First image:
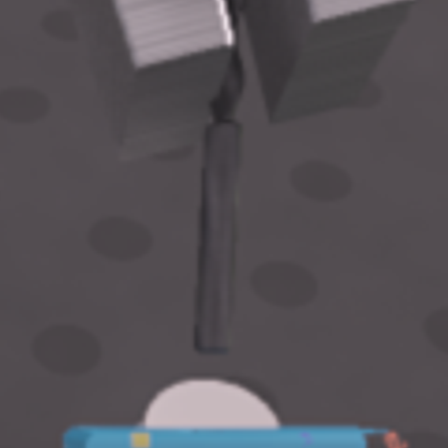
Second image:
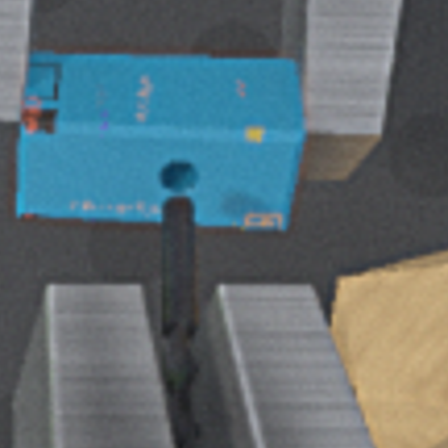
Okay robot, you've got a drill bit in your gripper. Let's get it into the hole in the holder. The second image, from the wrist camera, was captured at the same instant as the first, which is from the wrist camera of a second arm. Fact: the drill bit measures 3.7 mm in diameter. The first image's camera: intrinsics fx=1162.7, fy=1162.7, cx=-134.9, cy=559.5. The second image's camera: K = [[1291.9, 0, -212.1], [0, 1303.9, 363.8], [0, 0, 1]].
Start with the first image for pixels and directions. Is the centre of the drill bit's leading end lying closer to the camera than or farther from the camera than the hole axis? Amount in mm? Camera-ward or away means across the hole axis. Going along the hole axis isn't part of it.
1.3 mm closer
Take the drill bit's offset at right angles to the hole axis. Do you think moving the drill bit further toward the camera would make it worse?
Yes
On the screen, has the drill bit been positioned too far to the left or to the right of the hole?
It has been positioned too far to the right.
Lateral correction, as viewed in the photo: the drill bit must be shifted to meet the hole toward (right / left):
Left
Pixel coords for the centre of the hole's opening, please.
(201, 430)
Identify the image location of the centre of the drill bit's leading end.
(211, 352)
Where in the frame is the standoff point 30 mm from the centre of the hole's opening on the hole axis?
(214, 140)
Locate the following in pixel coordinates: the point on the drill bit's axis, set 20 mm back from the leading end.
(221, 155)
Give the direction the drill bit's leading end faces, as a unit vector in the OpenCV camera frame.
[0.00, 0.99, 0.17]
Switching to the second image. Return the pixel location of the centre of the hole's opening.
(179, 177)
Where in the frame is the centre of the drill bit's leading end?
(178, 206)
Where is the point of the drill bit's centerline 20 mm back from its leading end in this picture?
(179, 314)
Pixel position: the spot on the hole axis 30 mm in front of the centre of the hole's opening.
(181, 335)
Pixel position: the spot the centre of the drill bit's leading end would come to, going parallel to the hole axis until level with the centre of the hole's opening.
(177, 166)
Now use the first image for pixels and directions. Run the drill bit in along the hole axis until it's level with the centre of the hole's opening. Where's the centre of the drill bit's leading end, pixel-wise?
(208, 430)
